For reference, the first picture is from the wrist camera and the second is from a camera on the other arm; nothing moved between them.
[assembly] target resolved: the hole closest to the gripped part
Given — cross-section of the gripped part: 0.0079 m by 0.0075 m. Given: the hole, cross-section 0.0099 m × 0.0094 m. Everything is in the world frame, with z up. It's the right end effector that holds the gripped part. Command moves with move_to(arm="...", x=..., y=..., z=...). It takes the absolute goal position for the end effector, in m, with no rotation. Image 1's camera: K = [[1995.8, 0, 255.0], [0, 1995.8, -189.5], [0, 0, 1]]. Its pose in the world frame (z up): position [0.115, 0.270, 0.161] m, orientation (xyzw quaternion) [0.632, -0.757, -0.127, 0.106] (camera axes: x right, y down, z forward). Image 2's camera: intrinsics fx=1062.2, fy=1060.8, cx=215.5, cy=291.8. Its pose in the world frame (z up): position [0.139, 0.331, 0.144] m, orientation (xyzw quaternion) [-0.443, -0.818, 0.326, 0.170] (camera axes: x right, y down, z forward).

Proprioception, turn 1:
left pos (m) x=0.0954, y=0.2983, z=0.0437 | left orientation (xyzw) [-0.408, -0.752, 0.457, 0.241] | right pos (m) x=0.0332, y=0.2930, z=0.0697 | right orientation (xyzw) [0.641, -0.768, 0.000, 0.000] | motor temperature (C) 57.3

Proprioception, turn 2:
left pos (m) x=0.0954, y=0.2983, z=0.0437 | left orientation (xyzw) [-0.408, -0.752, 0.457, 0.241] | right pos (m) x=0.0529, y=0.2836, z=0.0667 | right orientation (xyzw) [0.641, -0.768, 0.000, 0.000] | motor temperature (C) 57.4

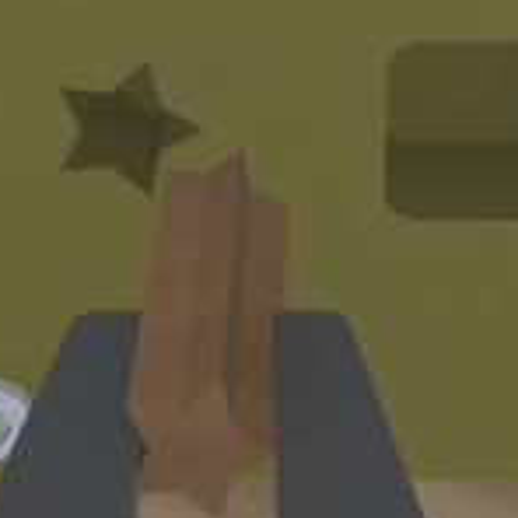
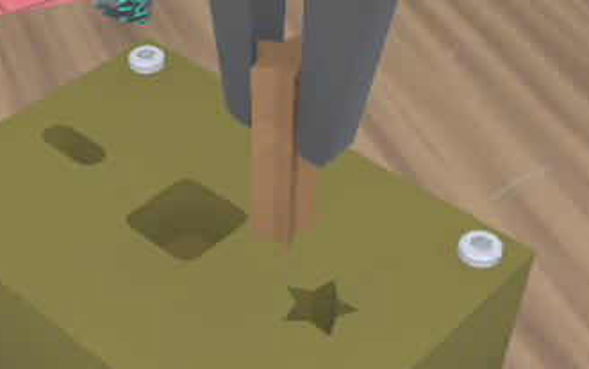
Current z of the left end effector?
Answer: 0.0437
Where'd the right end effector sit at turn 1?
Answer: x=0.0332, y=0.2930, z=0.0697
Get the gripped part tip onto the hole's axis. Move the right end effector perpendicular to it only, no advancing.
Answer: move_to(arm="right", x=0.0536, y=0.2902, z=0.0667)
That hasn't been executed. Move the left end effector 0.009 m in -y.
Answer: move_to(arm="left", x=0.0954, y=0.2893, z=0.0437)
